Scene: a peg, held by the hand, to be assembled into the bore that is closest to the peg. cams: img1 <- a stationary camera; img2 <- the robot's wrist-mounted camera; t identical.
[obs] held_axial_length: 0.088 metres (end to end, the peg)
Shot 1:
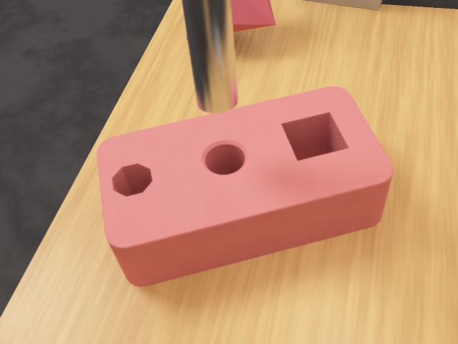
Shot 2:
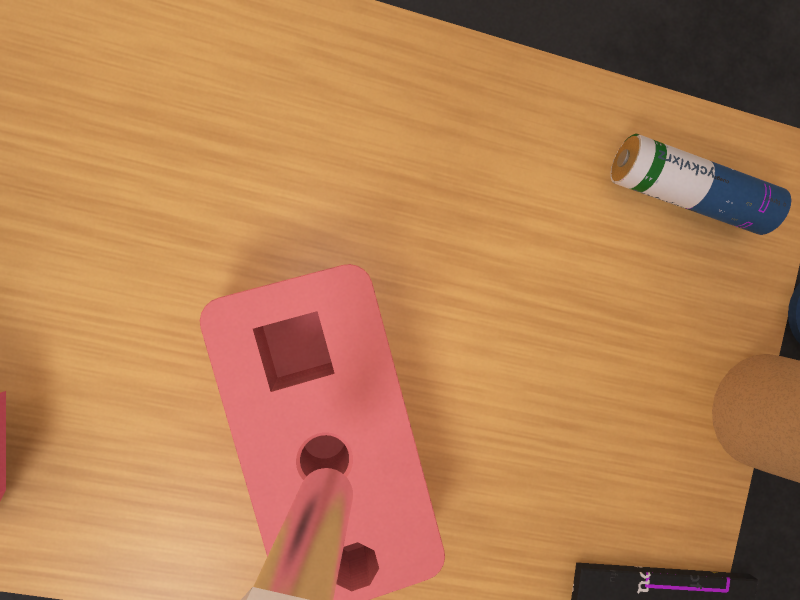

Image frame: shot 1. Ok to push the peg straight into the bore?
No. Swing the peg's back end 7.3 deg towards the camera, pivoting on its tip. Then guide it straight in.
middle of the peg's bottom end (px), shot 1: [217, 100]
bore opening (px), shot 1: [224, 157]
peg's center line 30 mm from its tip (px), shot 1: [209, 26]
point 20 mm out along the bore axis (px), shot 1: [220, 123]
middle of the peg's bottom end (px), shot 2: [326, 494]
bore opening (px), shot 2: [324, 460]
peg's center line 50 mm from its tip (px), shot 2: [295, 588]
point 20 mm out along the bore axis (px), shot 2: [325, 480]
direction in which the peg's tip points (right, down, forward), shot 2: [-0.01, -0.02, 1.00]
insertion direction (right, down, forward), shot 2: [-0.14, -0.03, 0.99]
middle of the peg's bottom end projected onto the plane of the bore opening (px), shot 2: [325, 459]
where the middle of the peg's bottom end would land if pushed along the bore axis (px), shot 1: [225, 157]
